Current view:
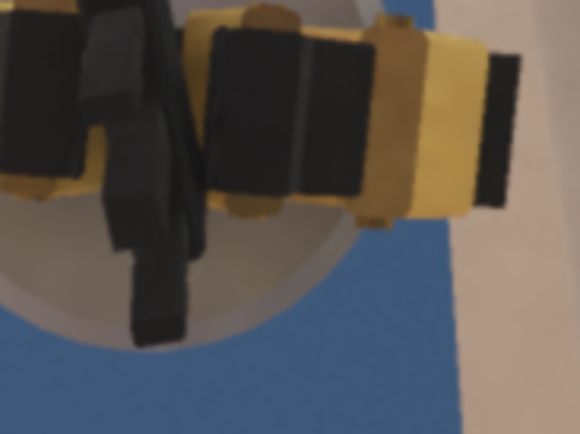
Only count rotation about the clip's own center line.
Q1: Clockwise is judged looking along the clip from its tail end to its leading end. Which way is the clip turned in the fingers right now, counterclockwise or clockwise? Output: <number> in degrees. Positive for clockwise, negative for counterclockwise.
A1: 17
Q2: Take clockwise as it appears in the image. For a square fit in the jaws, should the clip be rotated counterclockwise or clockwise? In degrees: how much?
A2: Clockwise, 17°
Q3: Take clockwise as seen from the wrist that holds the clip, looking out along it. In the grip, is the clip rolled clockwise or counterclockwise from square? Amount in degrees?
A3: Clockwise, 17°
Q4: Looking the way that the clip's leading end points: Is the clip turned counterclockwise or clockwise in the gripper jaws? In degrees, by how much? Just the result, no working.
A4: Clockwise, 17°
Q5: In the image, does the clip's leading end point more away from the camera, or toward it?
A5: Toward
